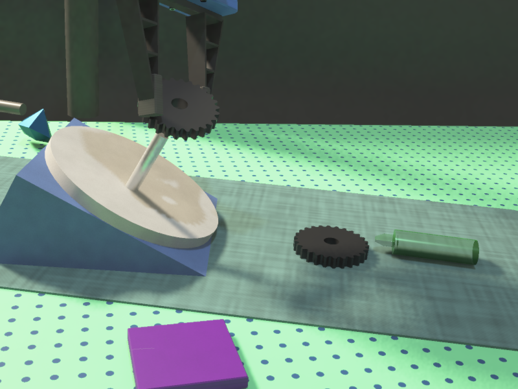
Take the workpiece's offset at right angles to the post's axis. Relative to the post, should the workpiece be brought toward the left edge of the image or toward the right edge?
It should be brought toward the left edge.
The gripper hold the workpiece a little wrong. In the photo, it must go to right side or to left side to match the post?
Left side
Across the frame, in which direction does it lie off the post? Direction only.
right
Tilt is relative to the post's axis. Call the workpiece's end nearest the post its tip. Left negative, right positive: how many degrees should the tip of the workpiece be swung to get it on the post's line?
-14°
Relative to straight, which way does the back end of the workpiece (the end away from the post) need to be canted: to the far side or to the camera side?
Far side
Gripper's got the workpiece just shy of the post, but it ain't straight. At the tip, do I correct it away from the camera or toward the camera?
Toward
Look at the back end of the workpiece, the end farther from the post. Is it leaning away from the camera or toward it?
Toward it
